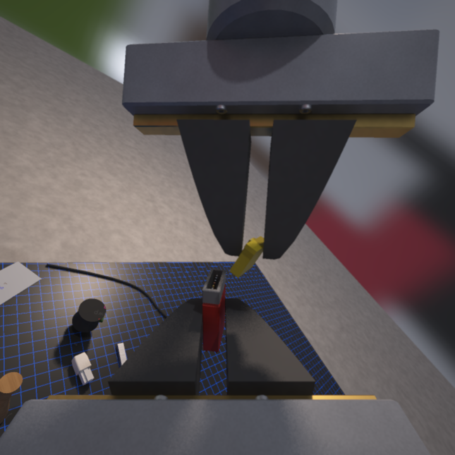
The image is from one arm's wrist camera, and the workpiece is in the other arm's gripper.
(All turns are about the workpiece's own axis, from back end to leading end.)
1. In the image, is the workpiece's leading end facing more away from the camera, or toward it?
away
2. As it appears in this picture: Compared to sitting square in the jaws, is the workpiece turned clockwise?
yes
